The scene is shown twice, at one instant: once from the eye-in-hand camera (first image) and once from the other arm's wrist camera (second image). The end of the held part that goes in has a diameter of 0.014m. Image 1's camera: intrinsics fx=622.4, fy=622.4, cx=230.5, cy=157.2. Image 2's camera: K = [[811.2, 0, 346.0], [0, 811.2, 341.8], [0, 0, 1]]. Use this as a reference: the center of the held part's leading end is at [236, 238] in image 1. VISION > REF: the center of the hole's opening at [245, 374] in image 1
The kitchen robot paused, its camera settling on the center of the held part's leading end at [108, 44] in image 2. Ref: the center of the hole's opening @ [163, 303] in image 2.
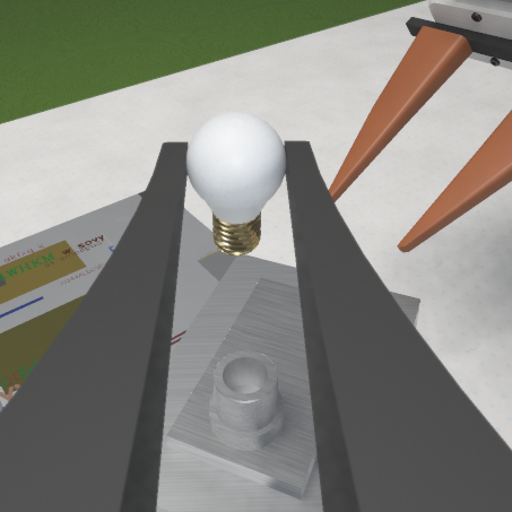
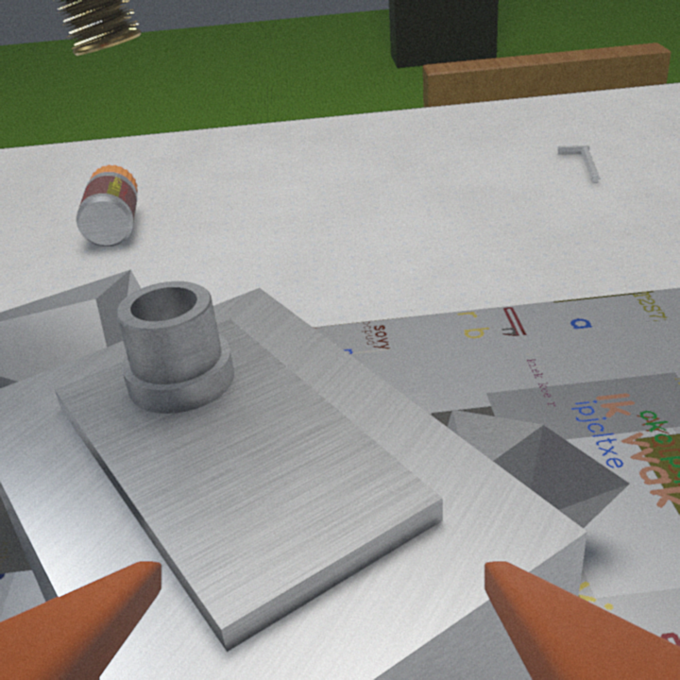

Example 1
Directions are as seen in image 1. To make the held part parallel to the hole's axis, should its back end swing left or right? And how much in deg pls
left, 1.2°

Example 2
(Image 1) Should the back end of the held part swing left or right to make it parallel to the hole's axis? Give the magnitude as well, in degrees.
left, 1.2°

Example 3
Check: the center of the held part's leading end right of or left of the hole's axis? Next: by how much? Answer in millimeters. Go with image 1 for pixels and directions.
left, 1 mm

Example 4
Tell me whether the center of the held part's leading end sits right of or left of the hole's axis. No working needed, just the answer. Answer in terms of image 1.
left

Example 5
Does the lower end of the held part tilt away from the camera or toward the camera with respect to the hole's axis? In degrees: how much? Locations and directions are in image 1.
away, 11.9°

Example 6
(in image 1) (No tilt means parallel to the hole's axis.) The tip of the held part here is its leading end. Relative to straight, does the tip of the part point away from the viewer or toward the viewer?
away

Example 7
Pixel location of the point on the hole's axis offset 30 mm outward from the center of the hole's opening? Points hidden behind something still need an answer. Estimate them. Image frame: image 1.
[242, 308]

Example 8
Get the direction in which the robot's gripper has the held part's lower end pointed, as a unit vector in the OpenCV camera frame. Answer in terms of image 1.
[0.01, 0.74, 0.67]

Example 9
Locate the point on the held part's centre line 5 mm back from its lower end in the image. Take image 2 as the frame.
[97, 17]

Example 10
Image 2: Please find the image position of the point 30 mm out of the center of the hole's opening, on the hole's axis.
[135, 180]

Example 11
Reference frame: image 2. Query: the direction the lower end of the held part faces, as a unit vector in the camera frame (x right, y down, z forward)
[0.26, 0.85, 0.46]

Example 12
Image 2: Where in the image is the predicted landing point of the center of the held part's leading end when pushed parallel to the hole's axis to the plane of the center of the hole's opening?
[166, 301]

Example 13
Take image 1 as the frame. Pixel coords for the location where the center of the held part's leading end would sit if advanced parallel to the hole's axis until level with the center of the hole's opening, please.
[242, 374]

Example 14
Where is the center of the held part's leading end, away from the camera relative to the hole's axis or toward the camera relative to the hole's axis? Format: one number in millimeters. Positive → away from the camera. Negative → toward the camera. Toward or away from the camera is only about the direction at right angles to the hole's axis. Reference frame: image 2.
1

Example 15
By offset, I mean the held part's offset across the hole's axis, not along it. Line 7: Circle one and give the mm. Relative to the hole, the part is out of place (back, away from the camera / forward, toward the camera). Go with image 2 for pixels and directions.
Back, away from the camera, 1 mm
